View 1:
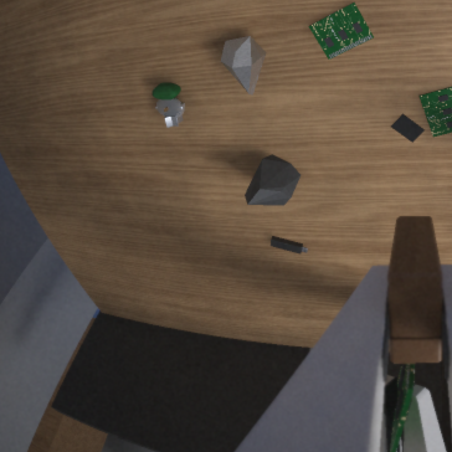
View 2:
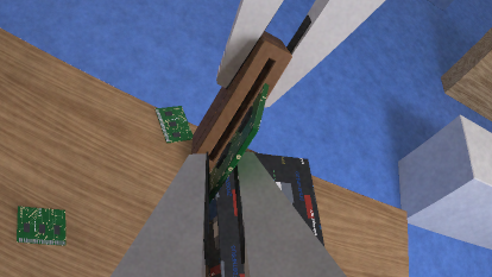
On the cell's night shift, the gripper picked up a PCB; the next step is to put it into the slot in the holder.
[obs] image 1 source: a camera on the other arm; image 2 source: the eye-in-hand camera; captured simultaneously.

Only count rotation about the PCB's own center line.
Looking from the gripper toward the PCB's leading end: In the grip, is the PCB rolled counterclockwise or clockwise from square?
Clockwise
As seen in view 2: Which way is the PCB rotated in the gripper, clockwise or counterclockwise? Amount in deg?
Clockwise, 30°
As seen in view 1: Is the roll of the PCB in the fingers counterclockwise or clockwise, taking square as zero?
Counterclockwise
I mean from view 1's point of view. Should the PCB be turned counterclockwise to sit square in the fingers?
No
